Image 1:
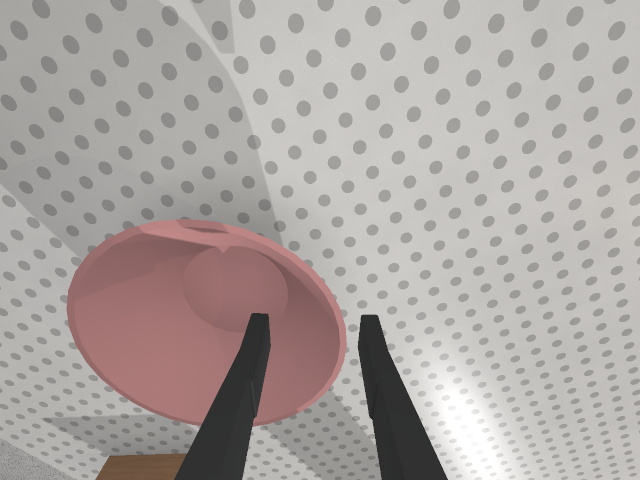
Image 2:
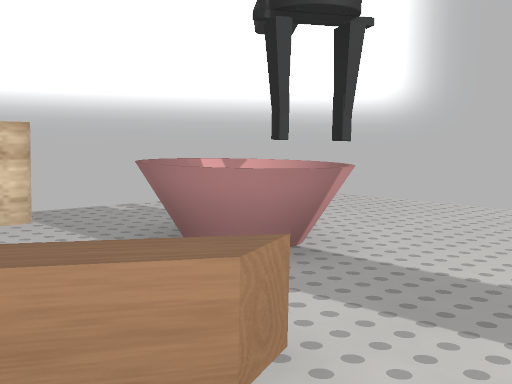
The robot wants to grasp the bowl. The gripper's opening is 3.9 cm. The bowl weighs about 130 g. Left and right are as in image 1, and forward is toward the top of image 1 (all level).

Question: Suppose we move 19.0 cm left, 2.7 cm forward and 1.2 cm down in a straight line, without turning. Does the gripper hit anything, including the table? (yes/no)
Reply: no
